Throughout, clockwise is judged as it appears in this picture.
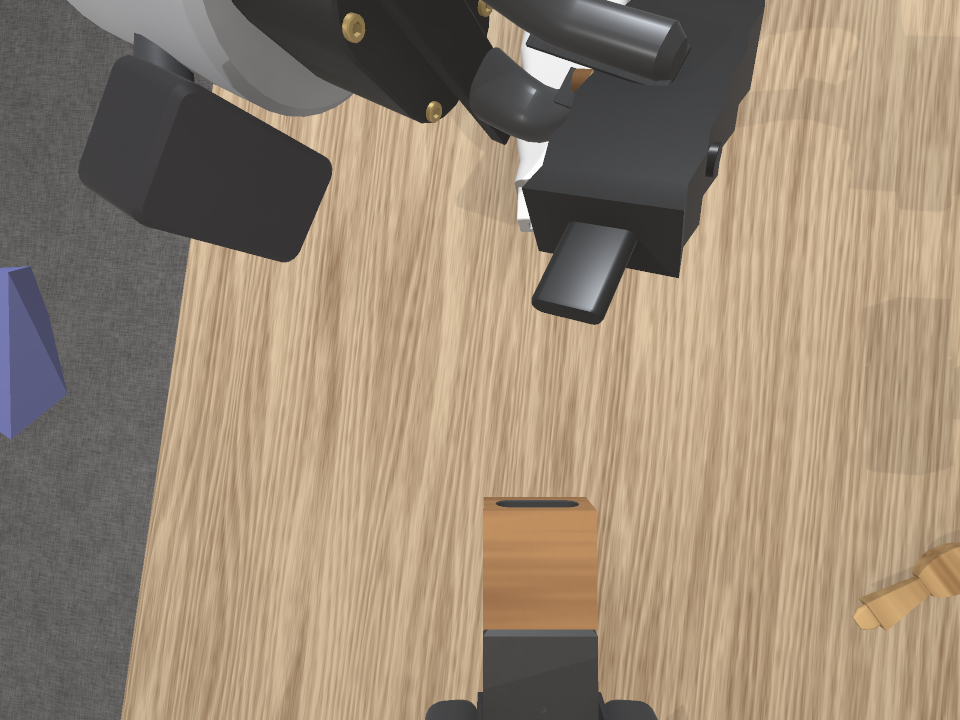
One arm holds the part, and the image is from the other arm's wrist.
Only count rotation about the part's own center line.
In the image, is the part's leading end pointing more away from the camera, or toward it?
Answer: toward

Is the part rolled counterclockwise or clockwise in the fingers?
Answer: counterclockwise

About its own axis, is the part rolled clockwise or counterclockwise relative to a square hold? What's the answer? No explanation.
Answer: counterclockwise
